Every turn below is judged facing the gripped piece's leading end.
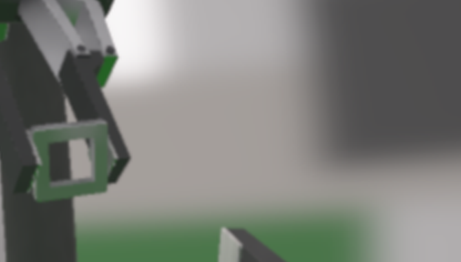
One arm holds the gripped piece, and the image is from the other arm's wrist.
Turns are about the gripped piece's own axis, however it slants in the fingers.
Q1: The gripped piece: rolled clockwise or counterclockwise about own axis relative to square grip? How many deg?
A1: 6.2 deg counterclockwise
